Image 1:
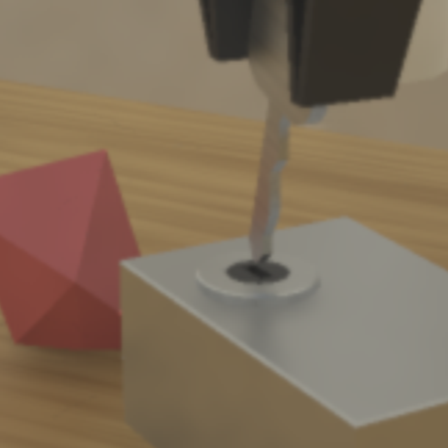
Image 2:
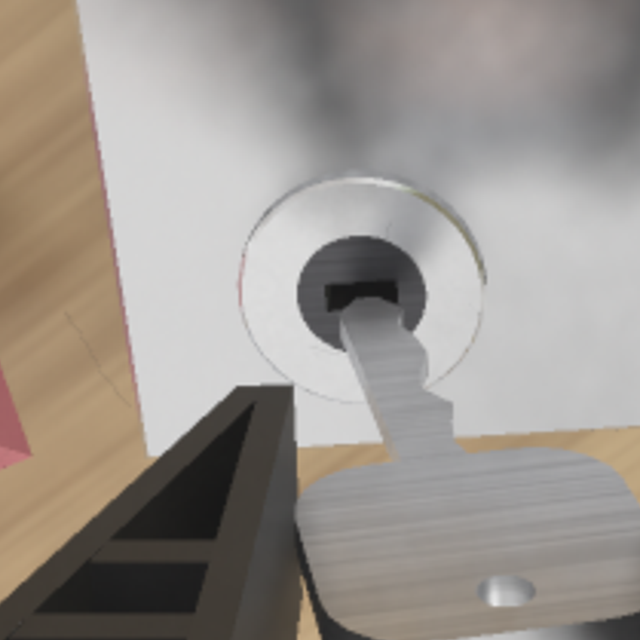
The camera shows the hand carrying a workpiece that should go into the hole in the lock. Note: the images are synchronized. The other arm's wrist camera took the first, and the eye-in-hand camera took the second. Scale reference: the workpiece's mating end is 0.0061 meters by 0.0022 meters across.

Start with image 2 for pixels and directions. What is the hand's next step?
Swing the workpiece's back end 13.1° left and 2.6° away from the camera, pivoting on its tip. Roll it 4.0° counterclockwise, as seen from its back end. Move the workpiece 0.6 mm left. Then push it straight in.
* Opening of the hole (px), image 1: (257, 272)
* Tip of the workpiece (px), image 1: (259, 259)
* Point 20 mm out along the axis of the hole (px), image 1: (258, 170)
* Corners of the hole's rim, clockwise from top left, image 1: (242, 267), (255, 265), (273, 276), (260, 279)
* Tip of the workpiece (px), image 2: (366, 308)
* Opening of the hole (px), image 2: (361, 295)
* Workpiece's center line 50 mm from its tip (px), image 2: (497, 592)
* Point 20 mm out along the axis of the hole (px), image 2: (348, 392)
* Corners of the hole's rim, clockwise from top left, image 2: (324, 284), (396, 279), (399, 307), (327, 311)
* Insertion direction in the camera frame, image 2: [0.00, -0.40, 0.92]
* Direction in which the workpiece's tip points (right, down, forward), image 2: [-0.23, -0.38, 0.90]
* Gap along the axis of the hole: 2.8 mm
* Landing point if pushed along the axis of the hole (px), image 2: (368, 296)
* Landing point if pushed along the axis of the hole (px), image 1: (259, 273)
